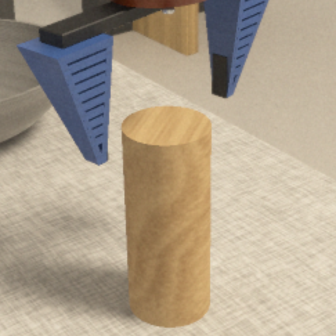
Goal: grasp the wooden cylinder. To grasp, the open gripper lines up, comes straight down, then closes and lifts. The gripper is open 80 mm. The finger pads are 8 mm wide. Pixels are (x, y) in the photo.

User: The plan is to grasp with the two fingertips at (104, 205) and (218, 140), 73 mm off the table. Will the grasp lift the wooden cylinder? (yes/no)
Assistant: yes
